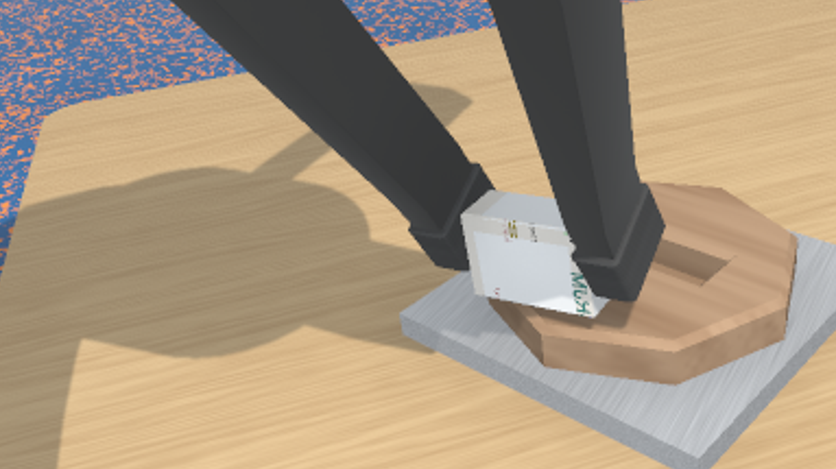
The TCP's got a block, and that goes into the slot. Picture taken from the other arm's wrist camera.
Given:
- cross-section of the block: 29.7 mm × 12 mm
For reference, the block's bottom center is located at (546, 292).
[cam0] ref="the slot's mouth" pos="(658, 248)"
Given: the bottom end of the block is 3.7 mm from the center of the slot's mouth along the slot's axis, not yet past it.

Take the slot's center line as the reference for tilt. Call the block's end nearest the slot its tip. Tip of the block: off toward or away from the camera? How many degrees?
Toward, 3°
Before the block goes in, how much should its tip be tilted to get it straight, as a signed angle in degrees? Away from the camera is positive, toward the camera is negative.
+3°
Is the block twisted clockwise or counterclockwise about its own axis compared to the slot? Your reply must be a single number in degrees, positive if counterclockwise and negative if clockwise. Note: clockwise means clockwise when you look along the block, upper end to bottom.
11
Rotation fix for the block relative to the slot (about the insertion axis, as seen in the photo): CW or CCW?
CW
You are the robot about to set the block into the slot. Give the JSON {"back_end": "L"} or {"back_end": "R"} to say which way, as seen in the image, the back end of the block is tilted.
{"back_end": "L"}
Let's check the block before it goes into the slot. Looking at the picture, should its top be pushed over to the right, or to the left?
Right
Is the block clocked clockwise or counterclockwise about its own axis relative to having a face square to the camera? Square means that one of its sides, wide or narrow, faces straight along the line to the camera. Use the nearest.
Clockwise
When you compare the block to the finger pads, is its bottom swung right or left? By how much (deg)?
0°
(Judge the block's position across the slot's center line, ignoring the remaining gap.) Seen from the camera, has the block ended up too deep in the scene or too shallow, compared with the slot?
Too shallow
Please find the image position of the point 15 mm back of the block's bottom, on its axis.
(537, 233)
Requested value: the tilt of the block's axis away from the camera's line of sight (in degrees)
58
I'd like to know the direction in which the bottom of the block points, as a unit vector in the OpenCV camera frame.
[0.13, 0.87, 0.47]
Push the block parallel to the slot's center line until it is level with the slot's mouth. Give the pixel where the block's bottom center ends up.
(547, 306)
